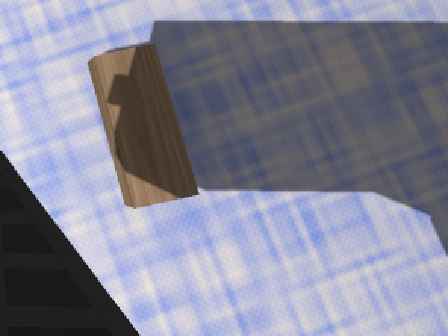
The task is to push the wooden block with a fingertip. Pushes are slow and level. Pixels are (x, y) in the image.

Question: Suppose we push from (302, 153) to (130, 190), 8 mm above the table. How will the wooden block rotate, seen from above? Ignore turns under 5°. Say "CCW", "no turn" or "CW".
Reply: CW
